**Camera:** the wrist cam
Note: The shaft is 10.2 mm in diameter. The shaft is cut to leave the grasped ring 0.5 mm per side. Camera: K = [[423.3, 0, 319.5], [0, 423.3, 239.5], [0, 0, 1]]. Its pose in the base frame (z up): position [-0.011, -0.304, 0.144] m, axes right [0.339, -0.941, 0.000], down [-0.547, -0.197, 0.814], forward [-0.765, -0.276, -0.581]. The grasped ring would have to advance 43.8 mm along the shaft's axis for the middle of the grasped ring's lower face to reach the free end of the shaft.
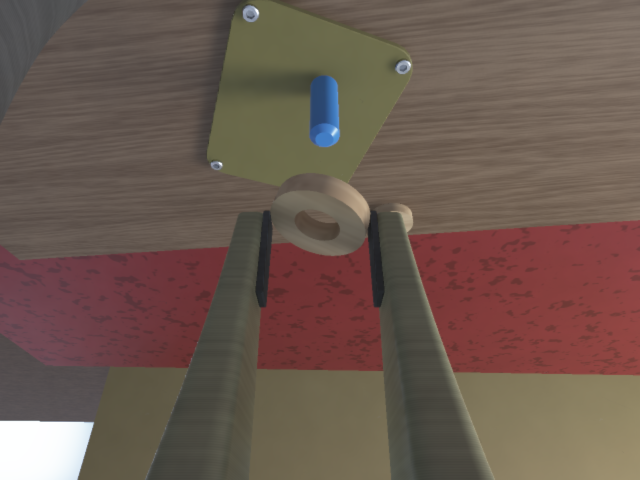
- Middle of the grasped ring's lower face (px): (323, 208)
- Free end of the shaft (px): (324, 139)
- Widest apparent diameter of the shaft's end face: 18 px
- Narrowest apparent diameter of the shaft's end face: 14 px
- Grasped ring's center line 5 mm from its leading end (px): (317, 223)
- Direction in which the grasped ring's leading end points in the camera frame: [0.27, -0.77, 0.57]
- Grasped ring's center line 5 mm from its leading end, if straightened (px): (323, 224)
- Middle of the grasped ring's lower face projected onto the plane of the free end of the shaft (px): (322, 97)
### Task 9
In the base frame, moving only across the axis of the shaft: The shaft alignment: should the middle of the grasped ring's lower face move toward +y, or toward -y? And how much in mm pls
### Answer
-y, 6.3 mm
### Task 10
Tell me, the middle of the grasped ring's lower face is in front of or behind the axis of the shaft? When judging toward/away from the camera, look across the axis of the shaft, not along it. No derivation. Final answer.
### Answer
In front
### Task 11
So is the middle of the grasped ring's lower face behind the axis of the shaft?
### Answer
No
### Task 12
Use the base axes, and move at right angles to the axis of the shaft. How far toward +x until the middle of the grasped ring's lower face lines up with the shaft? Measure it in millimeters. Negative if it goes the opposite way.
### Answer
-15.4
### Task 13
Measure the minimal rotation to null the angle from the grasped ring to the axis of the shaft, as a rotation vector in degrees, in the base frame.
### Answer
[15, 4, 0]
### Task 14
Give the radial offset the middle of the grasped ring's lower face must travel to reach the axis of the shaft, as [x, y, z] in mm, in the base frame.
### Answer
[-15.4, -6.3, 0.0]
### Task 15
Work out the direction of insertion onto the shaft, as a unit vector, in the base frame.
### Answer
[0.00, 0.00, -1.00]
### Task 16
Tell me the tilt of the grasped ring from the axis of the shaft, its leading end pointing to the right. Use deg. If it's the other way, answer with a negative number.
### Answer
16
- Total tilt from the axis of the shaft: 16 degrees
